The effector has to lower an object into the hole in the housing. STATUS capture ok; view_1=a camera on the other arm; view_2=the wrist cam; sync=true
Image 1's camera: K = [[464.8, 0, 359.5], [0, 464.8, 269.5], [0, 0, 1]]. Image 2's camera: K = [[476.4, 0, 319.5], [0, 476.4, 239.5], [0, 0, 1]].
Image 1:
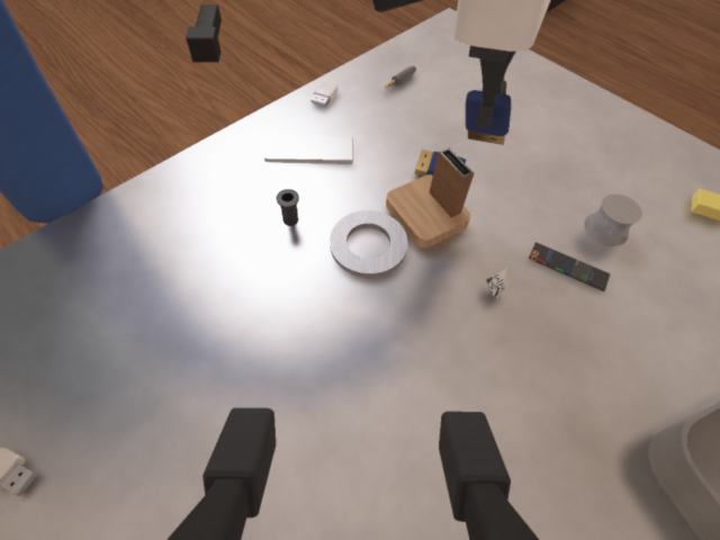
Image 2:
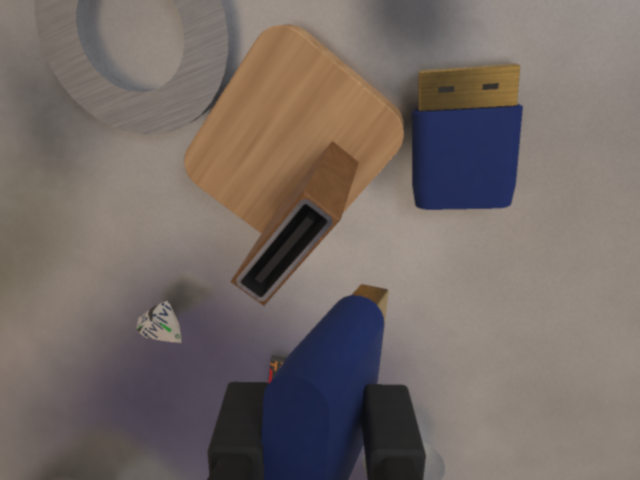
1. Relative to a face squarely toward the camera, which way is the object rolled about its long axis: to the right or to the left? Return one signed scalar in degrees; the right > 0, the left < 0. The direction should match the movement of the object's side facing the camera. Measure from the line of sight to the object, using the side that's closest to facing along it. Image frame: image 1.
-14
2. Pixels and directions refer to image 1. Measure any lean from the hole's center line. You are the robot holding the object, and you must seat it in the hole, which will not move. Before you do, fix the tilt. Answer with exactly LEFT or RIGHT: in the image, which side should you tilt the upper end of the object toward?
RIGHT
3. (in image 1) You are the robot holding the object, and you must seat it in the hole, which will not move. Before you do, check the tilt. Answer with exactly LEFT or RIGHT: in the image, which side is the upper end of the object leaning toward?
LEFT
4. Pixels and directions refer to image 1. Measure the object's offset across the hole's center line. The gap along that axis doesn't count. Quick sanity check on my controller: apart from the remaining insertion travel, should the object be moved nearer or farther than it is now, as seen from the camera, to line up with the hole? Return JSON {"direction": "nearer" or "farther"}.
{"direction": "nearer"}
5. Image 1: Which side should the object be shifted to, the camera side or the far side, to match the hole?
The camera side, 19 mm.
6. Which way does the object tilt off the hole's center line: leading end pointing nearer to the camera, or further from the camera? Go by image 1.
further
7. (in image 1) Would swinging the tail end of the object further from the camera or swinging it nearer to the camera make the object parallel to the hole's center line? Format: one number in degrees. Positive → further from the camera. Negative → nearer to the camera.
11
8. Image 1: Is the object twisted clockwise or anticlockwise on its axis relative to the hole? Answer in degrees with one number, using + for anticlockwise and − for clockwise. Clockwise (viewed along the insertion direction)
36
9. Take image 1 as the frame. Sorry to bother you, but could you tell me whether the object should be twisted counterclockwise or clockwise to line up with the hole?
Clockwise
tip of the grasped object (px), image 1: (486, 138)
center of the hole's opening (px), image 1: (456, 162)
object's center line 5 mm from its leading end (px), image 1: (486, 133)
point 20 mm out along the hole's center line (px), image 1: (462, 139)
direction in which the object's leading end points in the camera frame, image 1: [0.21, 0.43, 0.88]
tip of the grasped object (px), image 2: (368, 343)
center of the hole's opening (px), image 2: (282, 253)
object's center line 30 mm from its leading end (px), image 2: (313, 432)
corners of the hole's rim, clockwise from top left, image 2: (305, 202), (329, 221), (261, 298), (239, 282)
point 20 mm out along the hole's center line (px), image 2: (255, 304)
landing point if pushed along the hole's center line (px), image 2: (371, 316)
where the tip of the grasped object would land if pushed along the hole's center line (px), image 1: (482, 149)
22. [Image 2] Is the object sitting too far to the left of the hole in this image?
No
